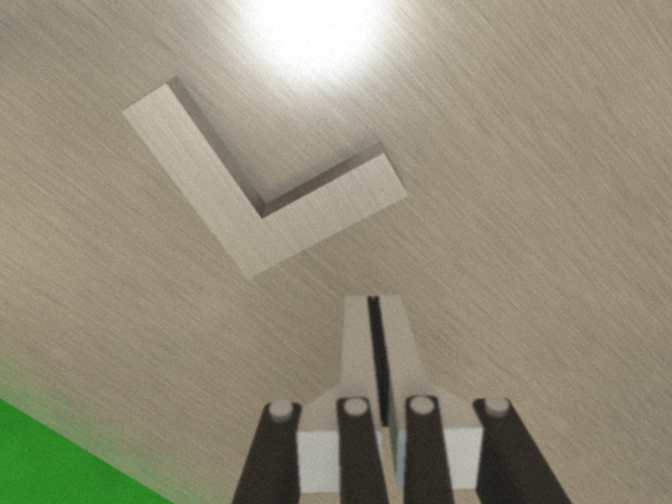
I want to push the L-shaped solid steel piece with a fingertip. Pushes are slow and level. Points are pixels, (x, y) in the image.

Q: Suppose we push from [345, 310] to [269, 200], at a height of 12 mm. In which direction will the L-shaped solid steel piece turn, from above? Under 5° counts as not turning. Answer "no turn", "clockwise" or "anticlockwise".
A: no turn
